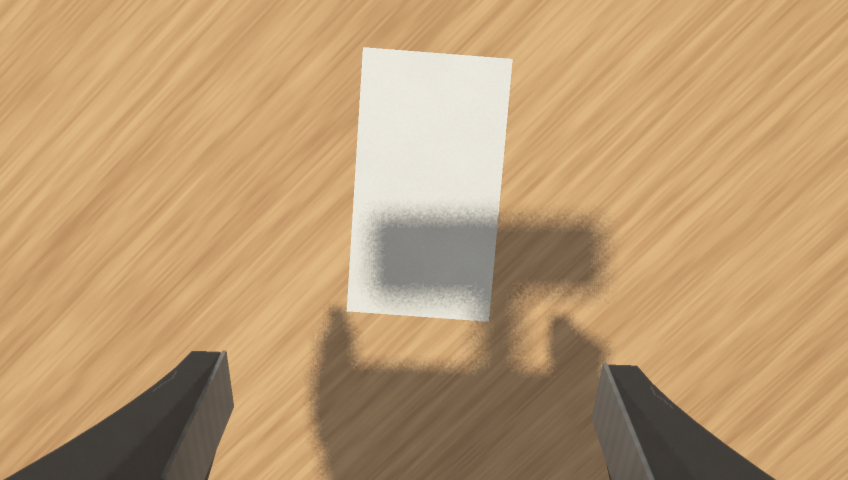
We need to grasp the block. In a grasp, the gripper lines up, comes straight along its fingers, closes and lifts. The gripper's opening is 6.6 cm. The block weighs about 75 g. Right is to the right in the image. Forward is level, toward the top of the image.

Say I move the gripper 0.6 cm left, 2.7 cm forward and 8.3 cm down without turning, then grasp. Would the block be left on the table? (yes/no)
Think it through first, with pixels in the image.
Open fingertips: (292, 201) and (506, 209)
Their height above the table: 1.6 cm
Way in: clear.
The fingers overlap it by 1.2 cm from their tips.
Width at the pads: 4.2 cm
Once gripped, the pads press on it head-on.
Weight: about 75 g
Center of mass: (427, 186)
The pads can hold that.
Answer: no
